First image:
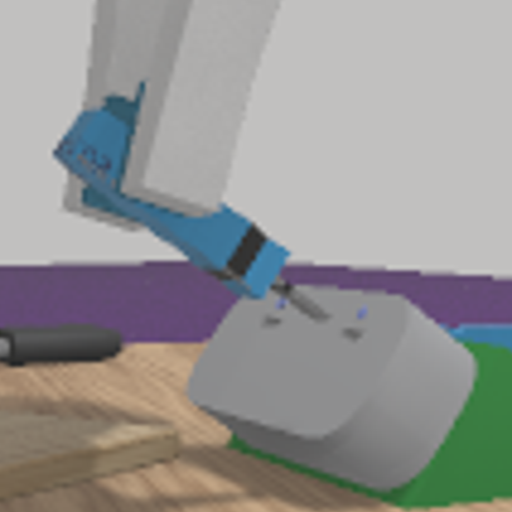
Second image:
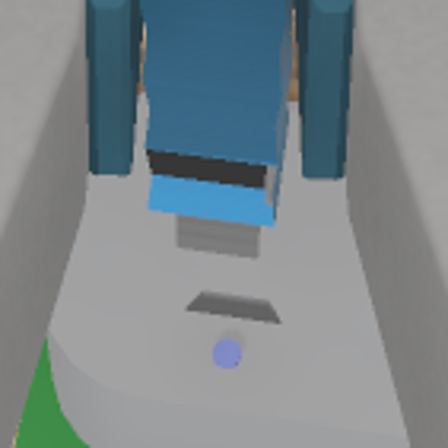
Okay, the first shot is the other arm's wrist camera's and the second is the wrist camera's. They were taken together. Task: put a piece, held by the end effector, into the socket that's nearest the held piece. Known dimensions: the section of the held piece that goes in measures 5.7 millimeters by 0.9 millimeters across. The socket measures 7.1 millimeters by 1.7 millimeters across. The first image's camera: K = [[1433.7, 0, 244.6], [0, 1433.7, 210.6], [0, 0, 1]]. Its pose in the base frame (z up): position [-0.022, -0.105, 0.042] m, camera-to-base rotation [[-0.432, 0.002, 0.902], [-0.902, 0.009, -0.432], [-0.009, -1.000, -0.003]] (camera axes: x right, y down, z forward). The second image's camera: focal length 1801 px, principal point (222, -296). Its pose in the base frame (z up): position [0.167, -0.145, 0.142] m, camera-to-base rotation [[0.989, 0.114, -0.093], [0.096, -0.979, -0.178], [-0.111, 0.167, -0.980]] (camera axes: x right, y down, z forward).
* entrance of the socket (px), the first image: (350, 334)
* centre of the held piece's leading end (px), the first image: (321, 318)
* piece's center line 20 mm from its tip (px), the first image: (217, 239)
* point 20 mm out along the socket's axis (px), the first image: (251, 255)
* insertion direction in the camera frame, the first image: [0.73, 0.59, 0.35]
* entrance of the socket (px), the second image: (234, 306)
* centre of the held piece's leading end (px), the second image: (218, 247)
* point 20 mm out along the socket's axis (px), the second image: (239, 166)
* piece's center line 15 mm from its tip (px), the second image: (220, 132)
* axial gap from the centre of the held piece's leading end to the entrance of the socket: 6 mm
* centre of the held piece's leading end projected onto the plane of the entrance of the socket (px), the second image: (217, 286)
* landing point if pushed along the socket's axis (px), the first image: (350, 341)

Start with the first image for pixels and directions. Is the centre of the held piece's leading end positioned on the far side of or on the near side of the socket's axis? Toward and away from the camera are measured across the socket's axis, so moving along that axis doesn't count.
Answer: near side

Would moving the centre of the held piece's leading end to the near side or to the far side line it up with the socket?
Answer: far side

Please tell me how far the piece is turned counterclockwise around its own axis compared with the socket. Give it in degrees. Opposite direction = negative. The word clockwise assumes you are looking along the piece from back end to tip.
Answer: 0

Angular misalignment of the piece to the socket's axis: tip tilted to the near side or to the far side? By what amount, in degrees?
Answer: 1° to the far side

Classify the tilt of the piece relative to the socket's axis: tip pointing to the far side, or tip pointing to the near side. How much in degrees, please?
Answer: 1° to the far side

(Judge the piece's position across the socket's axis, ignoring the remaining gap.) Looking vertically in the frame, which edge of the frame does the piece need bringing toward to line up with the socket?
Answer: The top edge

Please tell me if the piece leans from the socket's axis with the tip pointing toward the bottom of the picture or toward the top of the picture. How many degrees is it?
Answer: 1° up

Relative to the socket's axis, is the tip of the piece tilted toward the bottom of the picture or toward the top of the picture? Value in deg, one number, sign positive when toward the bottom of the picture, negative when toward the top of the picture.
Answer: -1

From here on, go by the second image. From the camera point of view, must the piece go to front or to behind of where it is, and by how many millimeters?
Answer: To front, 1 mm

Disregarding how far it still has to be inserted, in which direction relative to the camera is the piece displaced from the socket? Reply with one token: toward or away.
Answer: away
